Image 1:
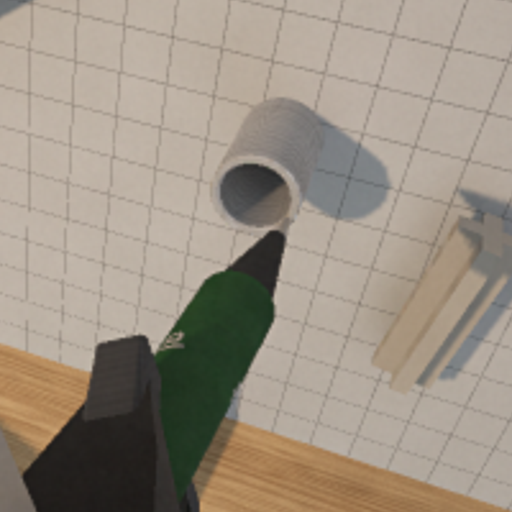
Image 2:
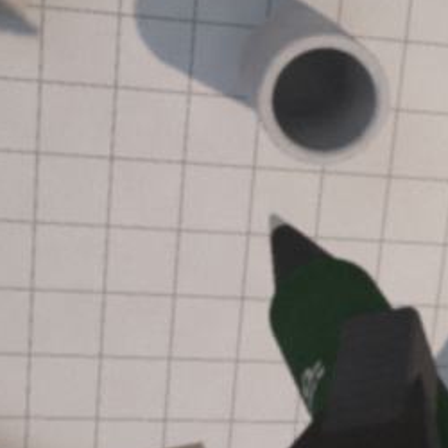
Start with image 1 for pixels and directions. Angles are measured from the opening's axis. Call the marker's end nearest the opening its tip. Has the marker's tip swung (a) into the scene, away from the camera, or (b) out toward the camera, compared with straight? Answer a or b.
a
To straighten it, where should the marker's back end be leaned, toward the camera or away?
It should be leaned away from the camera.
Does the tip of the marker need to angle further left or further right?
Further left
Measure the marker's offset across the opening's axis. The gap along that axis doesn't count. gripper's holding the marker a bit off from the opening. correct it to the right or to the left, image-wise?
to the left
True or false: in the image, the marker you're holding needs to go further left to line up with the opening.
True
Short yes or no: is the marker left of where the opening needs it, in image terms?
No
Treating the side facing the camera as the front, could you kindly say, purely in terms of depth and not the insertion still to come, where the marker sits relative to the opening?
In front of it
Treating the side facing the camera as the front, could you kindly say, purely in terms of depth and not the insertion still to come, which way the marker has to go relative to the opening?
Toward the back
